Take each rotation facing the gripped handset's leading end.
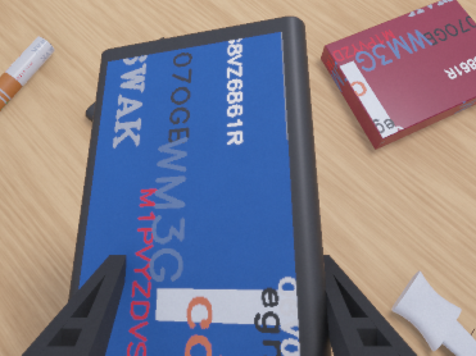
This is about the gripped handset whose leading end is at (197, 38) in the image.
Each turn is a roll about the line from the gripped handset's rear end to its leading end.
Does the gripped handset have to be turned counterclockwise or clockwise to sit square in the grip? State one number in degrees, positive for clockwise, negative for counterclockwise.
-25
